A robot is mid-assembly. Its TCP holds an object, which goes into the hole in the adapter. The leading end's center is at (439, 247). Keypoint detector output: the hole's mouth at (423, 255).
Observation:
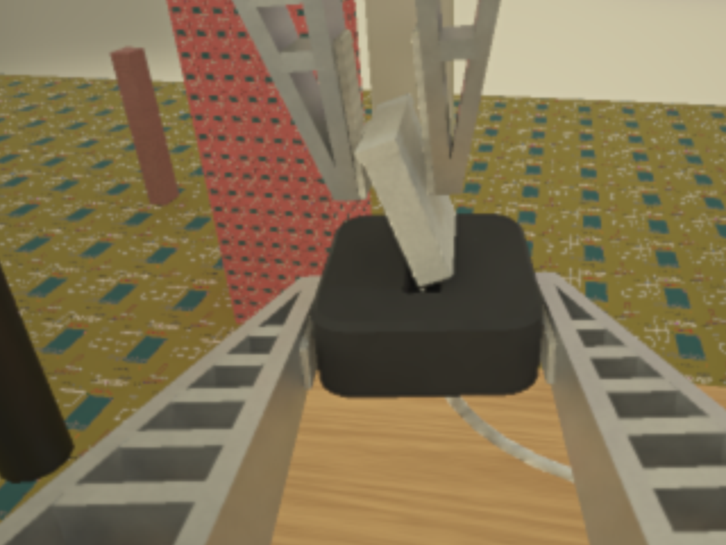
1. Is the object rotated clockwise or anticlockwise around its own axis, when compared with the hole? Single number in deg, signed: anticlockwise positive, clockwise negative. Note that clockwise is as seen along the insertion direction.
-3
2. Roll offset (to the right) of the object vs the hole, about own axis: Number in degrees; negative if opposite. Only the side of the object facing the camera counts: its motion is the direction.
-3
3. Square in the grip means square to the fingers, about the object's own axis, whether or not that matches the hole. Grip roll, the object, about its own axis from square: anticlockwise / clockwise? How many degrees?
0°
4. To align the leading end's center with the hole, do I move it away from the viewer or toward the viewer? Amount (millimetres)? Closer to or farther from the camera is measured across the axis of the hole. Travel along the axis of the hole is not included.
Toward, 0.6 mm
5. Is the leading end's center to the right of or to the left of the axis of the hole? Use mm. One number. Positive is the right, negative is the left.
3.2
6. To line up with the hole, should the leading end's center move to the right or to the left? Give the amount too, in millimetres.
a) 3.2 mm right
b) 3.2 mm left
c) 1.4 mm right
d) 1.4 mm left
b
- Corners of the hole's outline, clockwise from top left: (408, 225), (440, 225), (441, 293), (402, 293)
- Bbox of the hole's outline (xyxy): [402, 225, 441, 293]
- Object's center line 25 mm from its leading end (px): (391, 134)
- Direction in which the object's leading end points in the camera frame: [0.34, 0.82, 0.46]
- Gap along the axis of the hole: 1.7 mm
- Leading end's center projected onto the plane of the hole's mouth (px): (439, 254)
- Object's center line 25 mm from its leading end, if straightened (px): (437, 126)
